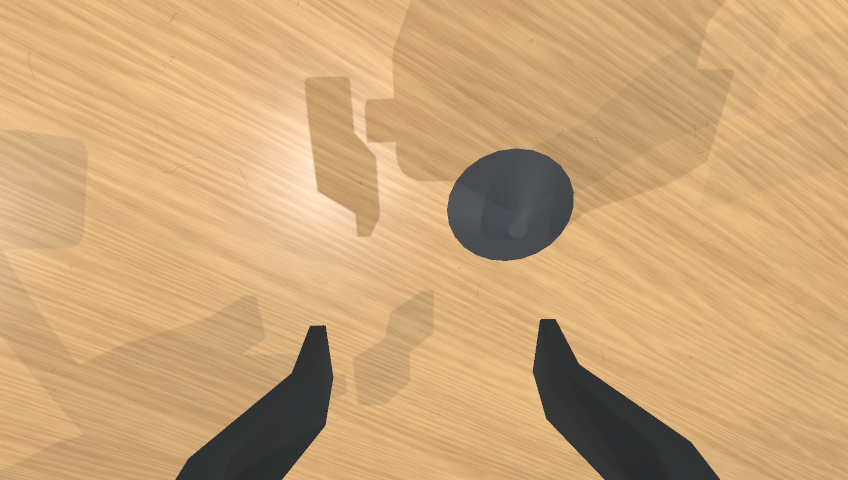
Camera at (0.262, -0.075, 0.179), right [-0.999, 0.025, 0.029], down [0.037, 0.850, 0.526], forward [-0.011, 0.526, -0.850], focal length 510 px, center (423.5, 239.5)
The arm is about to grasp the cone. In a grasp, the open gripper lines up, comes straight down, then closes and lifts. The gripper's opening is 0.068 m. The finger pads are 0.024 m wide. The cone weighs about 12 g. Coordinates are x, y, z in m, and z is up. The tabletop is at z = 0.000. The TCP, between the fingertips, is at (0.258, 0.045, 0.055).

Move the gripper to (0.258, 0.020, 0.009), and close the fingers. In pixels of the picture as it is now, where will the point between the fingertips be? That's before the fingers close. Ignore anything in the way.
(428, 215)

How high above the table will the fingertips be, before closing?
0.009 m

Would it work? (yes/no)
no
